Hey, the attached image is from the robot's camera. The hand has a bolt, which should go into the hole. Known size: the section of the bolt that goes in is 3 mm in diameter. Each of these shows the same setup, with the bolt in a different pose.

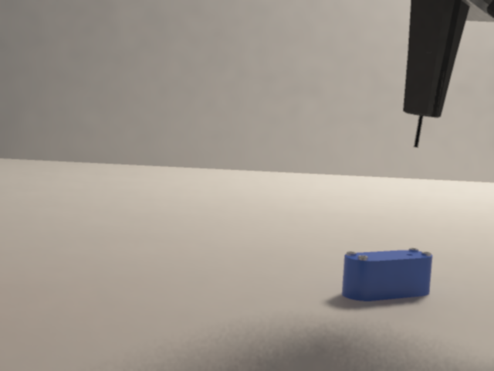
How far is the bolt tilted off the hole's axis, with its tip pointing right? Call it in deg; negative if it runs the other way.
-5

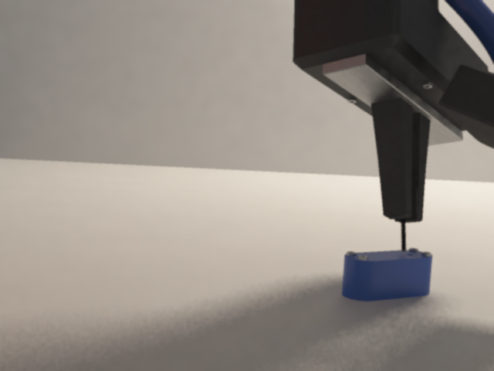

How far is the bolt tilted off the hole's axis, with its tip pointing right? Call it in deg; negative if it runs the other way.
5

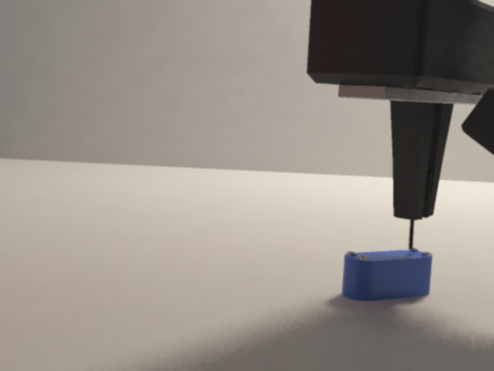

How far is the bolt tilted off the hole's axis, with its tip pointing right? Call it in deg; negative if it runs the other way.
1

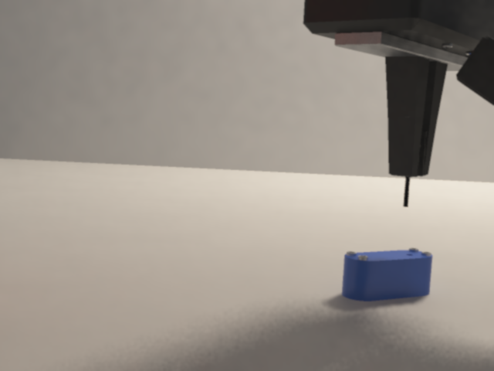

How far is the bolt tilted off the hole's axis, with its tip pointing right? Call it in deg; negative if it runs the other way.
0

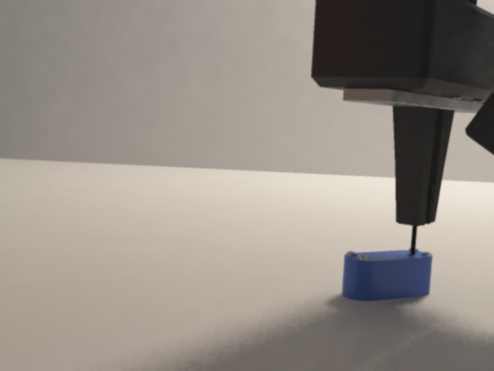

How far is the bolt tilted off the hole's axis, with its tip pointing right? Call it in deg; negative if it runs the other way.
0

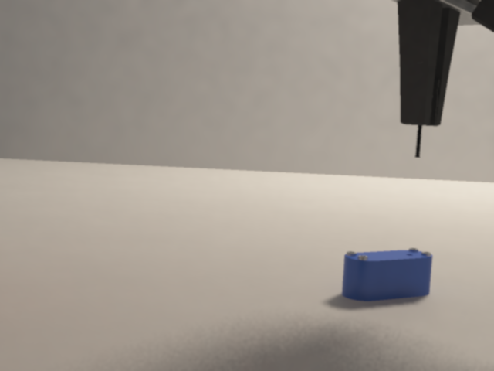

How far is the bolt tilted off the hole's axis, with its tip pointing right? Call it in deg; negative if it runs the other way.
0

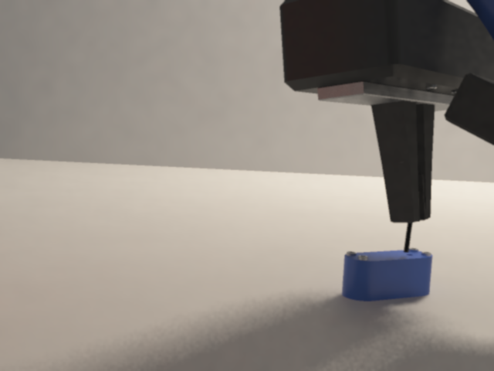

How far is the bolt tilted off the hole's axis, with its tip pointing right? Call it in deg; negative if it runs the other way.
-3

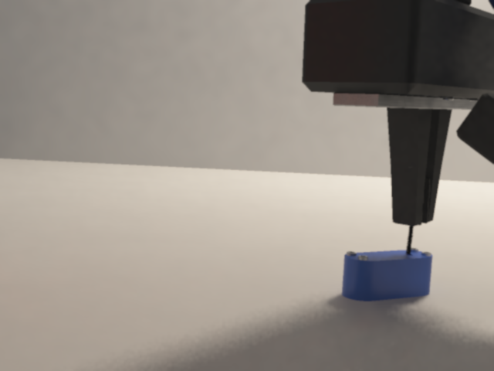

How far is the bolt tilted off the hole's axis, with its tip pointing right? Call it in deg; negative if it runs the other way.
-2
